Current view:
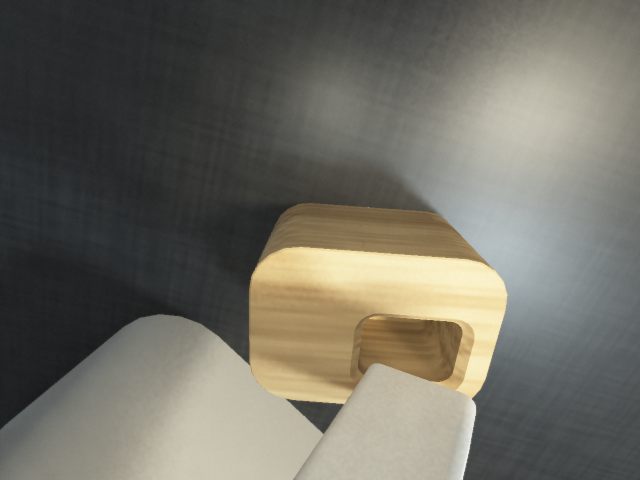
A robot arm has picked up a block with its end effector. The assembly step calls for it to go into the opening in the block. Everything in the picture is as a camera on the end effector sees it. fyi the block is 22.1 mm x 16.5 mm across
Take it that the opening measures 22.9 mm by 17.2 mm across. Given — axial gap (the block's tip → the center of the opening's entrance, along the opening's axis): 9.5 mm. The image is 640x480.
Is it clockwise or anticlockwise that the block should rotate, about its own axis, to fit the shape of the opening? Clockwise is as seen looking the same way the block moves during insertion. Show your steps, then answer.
Across its tip, its midline runs from [372, 388] to [468, 426]
Matched to the opening, that would run from [372, 385] to [468, 429]
So it's rolled about 5° anticlockwise
So: clockwise

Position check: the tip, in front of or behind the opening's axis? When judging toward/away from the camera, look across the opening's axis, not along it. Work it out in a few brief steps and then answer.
Tip at [417, 406], opening at [410, 355]
Gap along the axis ≈ 9.5 mm
Pushed straight in, it lands at [408, 374]
Its miss has a component of 18.0 px away from the viewer
Scale that way ≈ 3.49 px/mm
Offset = 18.0 / 3.49 = 5.2 mm
So: behind

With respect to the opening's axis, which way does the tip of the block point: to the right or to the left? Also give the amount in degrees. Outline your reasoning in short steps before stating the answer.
Tip at [417, 406]
10 mm back along its center line: [401, 442]
If it were straight, that would be at [429, 449]
The difference has a component of 24.7 px to the left
At about 5.41 px/mm, that's 24.7 / 5.41 = 4.6 mm
Its tail end leans asin(4.6 / 10) = 27° that way, so its tip points to the right
So: right, 27°

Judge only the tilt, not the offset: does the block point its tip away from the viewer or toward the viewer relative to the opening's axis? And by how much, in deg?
away, 10°

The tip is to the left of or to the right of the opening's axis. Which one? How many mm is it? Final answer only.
left, 1.7 mm

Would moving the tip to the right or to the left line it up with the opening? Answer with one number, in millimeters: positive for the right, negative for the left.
1.7

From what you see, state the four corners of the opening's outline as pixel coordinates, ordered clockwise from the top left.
[365, 320], [468, 327], [452, 389], [357, 381]

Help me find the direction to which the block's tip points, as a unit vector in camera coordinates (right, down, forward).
[0.51, -0.31, 0.80]

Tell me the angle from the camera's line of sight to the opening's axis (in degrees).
40°
